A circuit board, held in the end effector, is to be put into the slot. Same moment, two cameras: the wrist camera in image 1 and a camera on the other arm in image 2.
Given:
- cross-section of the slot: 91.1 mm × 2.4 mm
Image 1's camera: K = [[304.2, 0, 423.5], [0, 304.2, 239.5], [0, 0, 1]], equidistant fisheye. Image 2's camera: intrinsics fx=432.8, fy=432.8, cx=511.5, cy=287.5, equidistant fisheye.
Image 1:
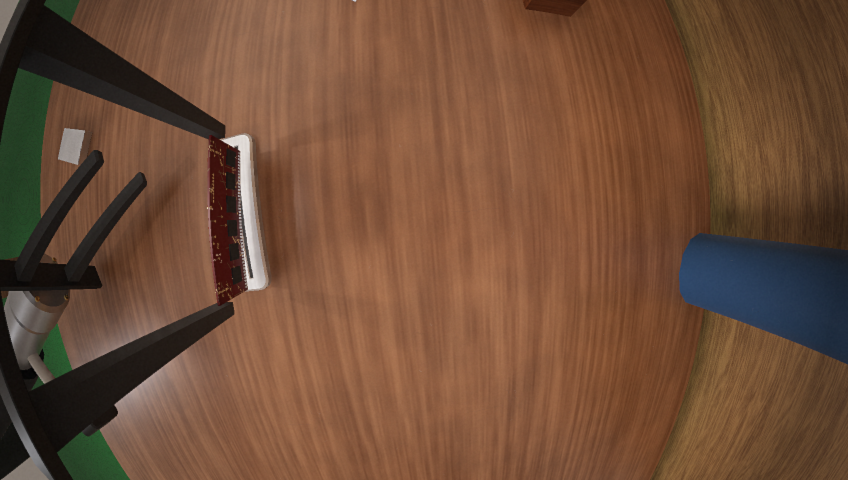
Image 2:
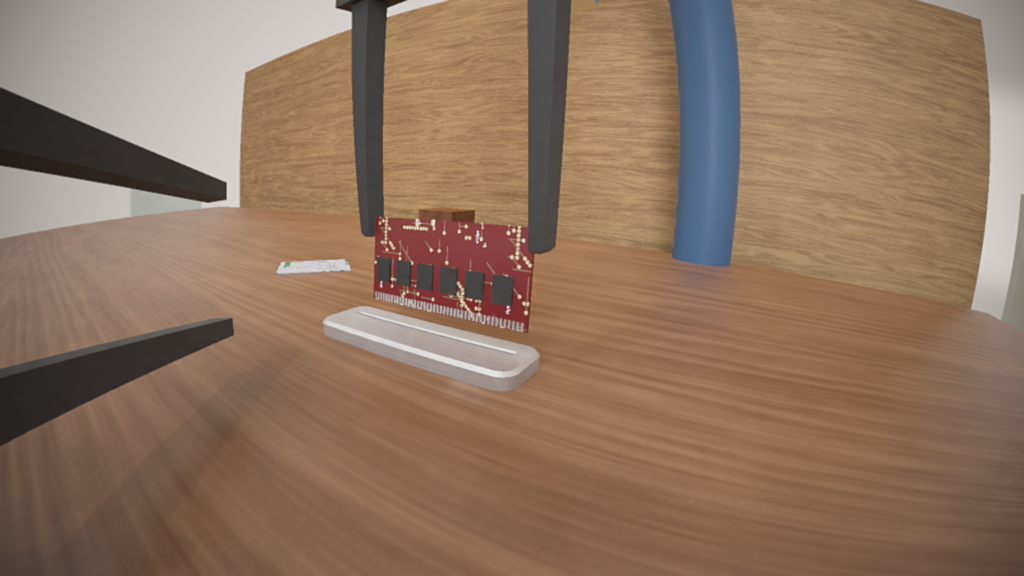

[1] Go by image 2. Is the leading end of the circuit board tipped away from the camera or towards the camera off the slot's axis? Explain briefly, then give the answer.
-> If it were straight, the circuit board would be seen about 72° from end-on
It's seen about 77° from end-on
Its back end leans 77 - 72 = 5° away from the camera, so its leading end points towards the camera
Answer: Towards
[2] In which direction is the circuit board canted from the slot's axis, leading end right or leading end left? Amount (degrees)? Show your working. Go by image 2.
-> Leading end at (440, 313)
30 mm back along its center line: (443, 247)
If it were straight, that would be at (441, 248)
The difference has a component of 2.0 px right
At about 2.26 px/mm, that's 2.0 / 2.26 = 0.9 mm
Its back end leans asin(0.9 / 30) = 2° that way, so its leading end points left
Answer: Left, 2°
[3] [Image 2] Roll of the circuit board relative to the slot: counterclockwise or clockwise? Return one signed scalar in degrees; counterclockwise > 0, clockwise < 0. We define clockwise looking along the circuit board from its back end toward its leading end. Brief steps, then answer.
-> Across its leading end, its midline runs from (377, 299) to (522, 332)
Matched to the slot, that would run from (373, 299) to (525, 330)
So it's rolled about 4° clockwise
Answer: -4
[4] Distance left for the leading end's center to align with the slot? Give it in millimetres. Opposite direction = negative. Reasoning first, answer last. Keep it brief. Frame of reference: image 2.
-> Leading end at (440, 313), slot at (425, 330)
Gap along the axis ≈ 8.5 mm
Pushed straight in, it lands at (440, 331)
Its miss has a component of 14.6 px right
Scale that way ≈ 2.16 px/mm
Offset = 14.6 / 2.16 = 6.8 mm
Answer: 6.8
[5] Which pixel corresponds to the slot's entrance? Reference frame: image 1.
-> (241, 211)
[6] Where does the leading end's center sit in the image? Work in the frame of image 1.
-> (240, 220)
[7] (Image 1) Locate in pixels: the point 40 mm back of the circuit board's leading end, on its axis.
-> (211, 219)
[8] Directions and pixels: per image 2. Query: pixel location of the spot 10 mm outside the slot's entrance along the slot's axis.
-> (425, 310)
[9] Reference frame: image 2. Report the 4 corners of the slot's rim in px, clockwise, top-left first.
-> (358, 313), (361, 312), (511, 351), (509, 353)
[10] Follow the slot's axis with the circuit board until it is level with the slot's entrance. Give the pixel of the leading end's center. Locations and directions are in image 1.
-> (246, 219)
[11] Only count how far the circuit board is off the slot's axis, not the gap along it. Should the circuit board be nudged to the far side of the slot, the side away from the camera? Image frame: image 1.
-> Yes
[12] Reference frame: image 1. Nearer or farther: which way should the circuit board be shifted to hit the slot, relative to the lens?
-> Farther
